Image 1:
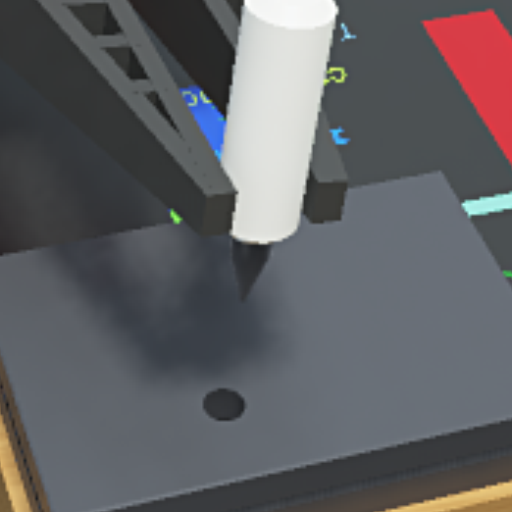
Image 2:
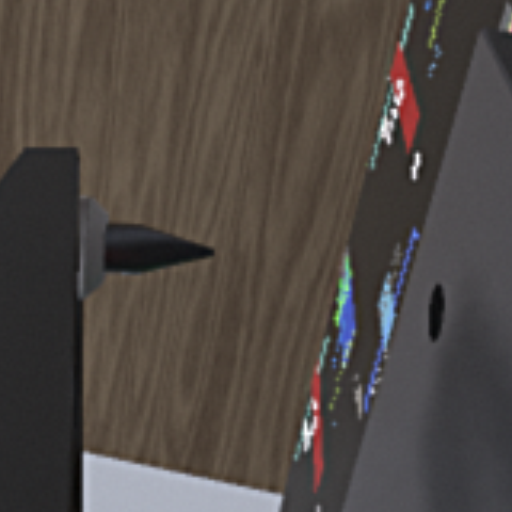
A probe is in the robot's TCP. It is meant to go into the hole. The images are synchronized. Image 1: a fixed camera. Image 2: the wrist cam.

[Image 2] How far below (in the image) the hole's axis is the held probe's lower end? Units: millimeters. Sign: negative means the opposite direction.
-1.8
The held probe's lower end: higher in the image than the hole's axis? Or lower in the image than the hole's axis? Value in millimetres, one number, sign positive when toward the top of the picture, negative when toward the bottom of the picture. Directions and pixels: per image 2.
1.8
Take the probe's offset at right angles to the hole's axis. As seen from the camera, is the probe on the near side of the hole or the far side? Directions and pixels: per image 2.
far
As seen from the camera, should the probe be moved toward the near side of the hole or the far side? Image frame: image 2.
near
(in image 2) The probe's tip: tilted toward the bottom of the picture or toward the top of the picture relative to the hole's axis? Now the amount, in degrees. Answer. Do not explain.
8 degrees up
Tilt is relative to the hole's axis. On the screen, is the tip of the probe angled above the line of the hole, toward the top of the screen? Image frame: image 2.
Yes
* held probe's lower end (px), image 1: [242, 300]
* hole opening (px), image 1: [224, 404]
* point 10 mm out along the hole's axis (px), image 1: [227, 359]
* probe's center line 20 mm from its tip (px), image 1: [260, 186]
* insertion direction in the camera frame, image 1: [-0.03, 0.77, 0.64]
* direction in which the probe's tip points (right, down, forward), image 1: [-0.11, 0.83, 0.54]
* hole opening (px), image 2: [436, 312]
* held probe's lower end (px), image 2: [213, 252]
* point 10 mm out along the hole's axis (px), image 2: [348, 295]
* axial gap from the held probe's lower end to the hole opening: 25.9 mm
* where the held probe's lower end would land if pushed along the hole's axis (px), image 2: [431, 295]
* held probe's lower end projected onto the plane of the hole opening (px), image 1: [232, 420]
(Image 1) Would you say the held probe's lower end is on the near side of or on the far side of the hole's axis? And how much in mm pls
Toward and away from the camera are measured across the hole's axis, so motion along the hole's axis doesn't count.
3.0 mm to the near side
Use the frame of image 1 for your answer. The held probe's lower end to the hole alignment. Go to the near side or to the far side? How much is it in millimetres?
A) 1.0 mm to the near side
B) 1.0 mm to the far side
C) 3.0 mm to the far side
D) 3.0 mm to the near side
C
